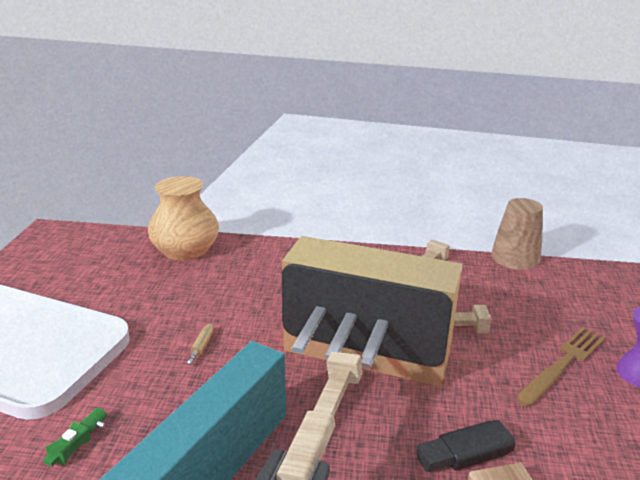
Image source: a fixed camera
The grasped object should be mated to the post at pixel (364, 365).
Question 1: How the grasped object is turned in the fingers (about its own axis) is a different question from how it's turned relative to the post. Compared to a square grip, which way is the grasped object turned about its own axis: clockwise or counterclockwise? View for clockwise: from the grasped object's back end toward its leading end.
counterclockwise
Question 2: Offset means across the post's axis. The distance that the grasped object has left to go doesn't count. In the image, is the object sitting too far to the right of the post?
No
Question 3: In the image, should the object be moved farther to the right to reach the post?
Yes
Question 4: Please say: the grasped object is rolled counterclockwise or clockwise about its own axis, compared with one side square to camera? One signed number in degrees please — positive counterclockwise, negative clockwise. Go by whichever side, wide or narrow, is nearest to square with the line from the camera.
25
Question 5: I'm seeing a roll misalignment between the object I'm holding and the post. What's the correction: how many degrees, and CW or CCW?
8° CW
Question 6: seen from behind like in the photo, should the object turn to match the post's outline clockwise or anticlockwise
clockwise
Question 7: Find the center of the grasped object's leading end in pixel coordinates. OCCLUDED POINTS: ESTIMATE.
(347, 362)
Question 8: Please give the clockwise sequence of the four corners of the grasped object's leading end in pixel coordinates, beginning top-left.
(331, 351), (360, 354), (362, 374), (333, 370)
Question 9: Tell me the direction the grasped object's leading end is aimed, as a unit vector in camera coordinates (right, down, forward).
[0.32, -0.46, 0.83]
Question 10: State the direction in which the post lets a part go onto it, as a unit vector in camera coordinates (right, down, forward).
[0.32, -0.46, 0.83]
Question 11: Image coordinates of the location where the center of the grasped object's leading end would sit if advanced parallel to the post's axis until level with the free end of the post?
(347, 361)
